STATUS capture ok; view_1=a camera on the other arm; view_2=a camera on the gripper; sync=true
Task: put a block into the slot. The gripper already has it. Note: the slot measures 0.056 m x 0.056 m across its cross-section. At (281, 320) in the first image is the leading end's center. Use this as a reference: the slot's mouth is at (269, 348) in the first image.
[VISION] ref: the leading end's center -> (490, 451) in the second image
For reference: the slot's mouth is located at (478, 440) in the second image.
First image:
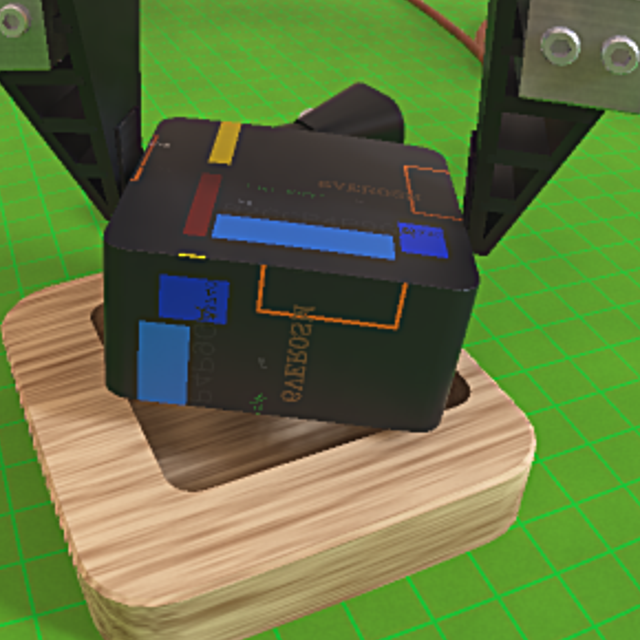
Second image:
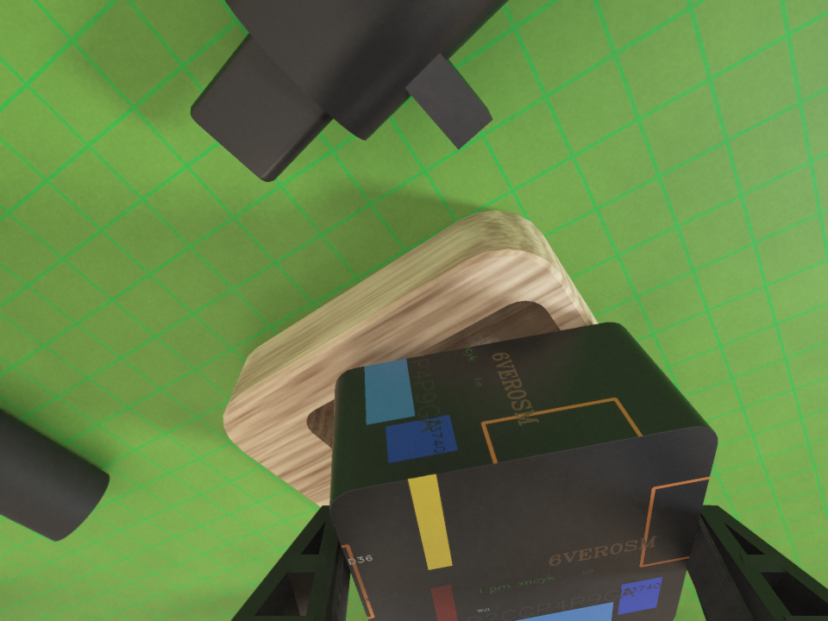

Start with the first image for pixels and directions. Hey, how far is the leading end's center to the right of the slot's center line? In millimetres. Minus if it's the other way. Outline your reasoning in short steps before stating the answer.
Leading end at (281, 320), slot at (269, 348)
Gap along the axis ≈ 4.8 mm
Pushed straight in, it lands at (281, 341)
Its miss has a component of 11.9 px right
Scale that way ≈ 5.43 px/mm
Offset = 11.9 / 5.43 = 2.2 mm
=> +2.2
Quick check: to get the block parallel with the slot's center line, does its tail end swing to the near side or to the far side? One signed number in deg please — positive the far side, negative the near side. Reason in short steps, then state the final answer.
If it were straight, the block would be seen about 54° from end-on
It's seen about 57° from end-on
Its tail end leans 57 - 54 = 3° to the far side, so its leading end points to the near side
=> -3
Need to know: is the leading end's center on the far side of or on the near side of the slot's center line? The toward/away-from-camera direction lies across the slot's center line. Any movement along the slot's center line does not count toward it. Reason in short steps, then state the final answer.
The first image: leading end at (281, 320), slot at (269, 348)
The second image: leading end at (490, 451), slot at (478, 440)
Let g be the gap along the axis, d the offset away from the first image's camera, and s the offset to the right in the first image
s ≈ 2.2 mm
In the first image it looks 5.0 mm out along the axis: 0.78 g + 0.62 d - 0.01 s = 5.0
In the second image it looks 2.4 mm out along the axis: 0.77 g - 0.64 d - 0.03 s = 2.4
Solving: g = 4.9 mm, d = 2.0 mm
=> Far side
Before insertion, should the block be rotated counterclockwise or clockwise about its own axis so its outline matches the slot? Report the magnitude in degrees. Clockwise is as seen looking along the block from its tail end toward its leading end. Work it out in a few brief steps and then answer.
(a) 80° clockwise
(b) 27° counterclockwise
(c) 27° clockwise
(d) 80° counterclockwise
Across its leading end, its midline runs from (131, 303) to (429, 339)
Matched to the slot, that would run from (135, 344) to (408, 301)
So it's rolled about 27° clockwise
=> b
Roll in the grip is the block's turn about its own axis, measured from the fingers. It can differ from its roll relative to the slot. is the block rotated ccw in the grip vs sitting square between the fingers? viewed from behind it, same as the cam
yes
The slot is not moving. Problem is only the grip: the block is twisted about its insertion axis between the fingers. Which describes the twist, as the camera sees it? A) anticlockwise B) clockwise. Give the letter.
A
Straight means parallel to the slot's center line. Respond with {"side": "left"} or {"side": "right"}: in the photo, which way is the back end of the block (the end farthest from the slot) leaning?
{"side": "right"}
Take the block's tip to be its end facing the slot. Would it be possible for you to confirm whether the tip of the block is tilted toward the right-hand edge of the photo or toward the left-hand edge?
It is tilted toward the left-hand edge.
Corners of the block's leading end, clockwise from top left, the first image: (157, 234), (417, 266), (443, 436), (99, 395)
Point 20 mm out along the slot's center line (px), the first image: (267, 255)
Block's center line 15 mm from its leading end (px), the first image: (290, 248)
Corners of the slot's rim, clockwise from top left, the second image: (296, 419), (533, 291), (649, 459), (442, 538)
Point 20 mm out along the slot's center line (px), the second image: (490, 525)
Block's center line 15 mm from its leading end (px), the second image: (509, 512)
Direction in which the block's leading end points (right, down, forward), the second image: [-0.11, -0.51, 0.85]
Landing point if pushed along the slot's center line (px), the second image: (487, 433)
